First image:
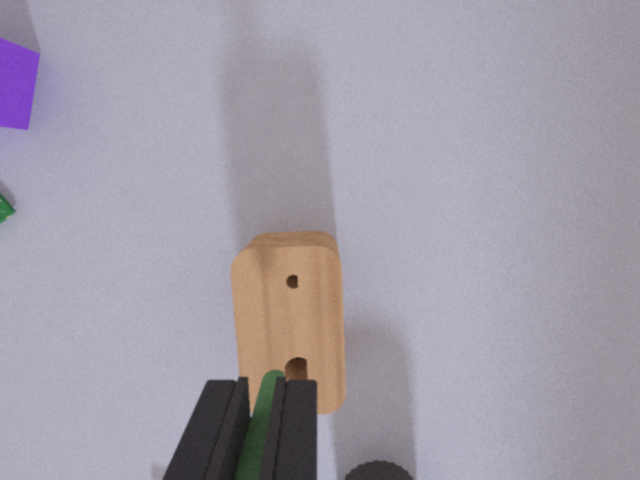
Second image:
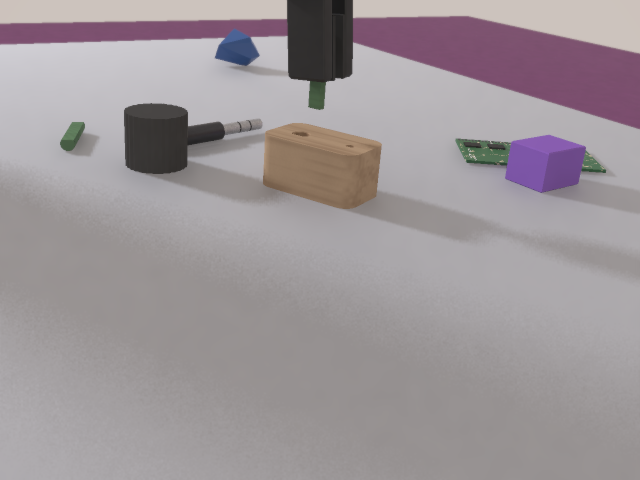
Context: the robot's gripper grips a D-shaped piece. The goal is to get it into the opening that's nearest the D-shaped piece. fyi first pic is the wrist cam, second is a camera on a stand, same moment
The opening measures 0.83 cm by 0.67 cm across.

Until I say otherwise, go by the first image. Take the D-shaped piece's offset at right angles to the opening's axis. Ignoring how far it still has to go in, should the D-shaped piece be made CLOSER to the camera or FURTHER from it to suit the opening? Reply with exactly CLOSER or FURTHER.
FURTHER
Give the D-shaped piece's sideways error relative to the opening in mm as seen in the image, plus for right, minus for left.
-5.5 mm
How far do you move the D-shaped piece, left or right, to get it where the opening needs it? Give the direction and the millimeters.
5.5 mm right
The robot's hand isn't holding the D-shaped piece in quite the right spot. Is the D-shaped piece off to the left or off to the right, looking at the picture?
It's off to the left.
